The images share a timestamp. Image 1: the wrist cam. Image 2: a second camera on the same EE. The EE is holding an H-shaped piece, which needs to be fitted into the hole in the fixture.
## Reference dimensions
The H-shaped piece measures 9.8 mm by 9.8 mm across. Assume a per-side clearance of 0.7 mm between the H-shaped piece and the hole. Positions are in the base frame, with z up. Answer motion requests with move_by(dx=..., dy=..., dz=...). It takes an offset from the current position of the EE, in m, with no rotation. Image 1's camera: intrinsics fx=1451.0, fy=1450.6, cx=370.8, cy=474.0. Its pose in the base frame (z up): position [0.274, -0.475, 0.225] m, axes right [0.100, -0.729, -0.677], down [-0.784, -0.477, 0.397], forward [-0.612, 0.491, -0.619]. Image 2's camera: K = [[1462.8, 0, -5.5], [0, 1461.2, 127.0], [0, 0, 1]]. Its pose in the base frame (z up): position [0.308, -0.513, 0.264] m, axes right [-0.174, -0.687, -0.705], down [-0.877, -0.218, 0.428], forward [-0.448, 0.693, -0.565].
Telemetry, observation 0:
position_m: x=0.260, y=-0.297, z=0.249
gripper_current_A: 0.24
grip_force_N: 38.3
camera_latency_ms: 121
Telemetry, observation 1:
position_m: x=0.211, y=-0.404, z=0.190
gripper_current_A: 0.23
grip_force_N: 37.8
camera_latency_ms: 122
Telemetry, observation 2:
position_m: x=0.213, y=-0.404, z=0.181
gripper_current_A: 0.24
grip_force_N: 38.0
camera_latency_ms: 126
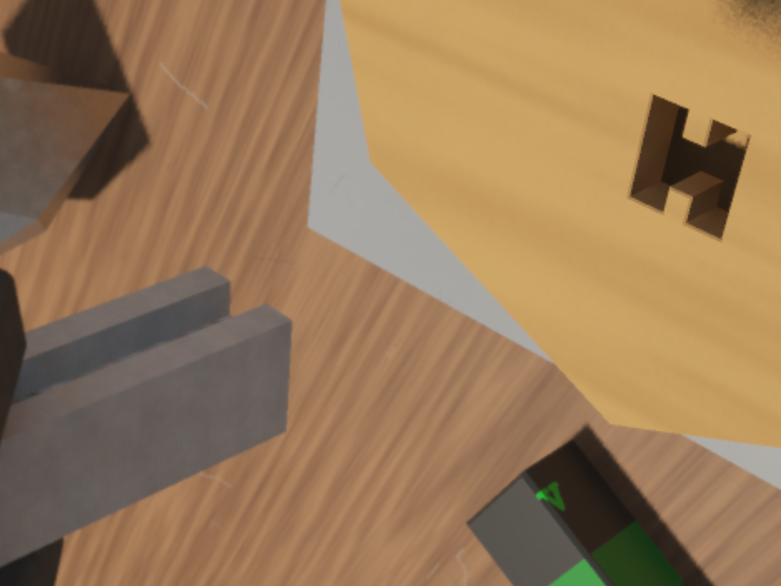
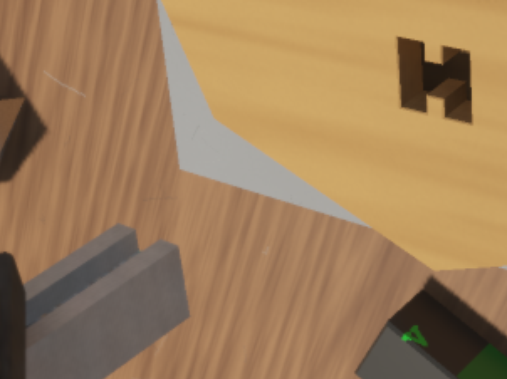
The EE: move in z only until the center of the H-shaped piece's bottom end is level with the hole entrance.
move_by(dx=0.000, dy=0.000, dz=-0.056)
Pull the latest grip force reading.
38.0 N
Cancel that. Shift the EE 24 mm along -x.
move_by(dx=-0.024, dy=0.000, dz=0.000)
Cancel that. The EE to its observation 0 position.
move_by(dx=0.047, dy=0.107, dz=0.068)
